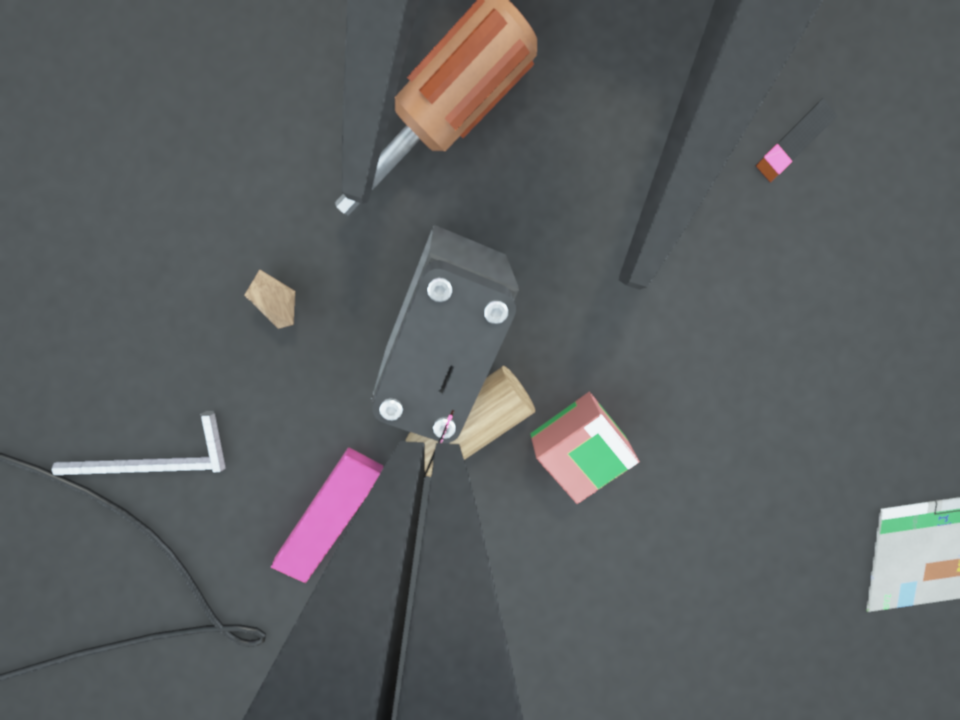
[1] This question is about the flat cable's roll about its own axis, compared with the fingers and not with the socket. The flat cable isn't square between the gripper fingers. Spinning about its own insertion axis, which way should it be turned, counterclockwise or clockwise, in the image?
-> counterclockwise
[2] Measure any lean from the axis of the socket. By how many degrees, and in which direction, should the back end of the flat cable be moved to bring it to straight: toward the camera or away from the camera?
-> 3°, away from the camera
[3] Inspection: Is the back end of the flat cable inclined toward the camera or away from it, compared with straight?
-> The back end is inclined 3° toward the camera.
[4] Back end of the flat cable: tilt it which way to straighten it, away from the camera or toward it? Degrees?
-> Away from the camera, 3°
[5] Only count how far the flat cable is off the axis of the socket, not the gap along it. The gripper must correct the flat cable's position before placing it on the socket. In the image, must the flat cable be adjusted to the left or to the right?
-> To the left
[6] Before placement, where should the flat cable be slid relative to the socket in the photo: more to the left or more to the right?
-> It should be slid more to the left.
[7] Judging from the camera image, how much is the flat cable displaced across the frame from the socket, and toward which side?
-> 0.7 mm toward the right
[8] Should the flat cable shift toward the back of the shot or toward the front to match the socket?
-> Toward the front
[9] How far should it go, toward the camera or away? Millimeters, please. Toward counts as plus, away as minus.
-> +9.8 mm
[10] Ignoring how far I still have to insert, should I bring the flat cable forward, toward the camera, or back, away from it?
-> I should bring it forward.
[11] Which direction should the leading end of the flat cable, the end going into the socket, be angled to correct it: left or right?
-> left
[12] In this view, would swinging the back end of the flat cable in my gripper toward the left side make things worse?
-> Yes
